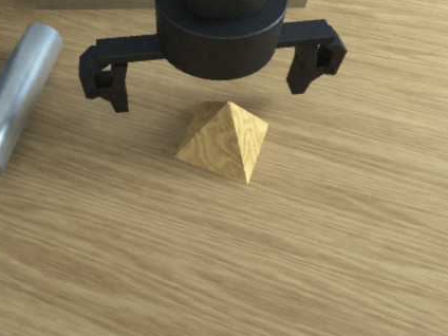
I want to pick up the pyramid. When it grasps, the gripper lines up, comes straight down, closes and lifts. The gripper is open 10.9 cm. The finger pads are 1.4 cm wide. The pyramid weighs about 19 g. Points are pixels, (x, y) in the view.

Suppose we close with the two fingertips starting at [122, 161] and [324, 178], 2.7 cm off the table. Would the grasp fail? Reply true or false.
true
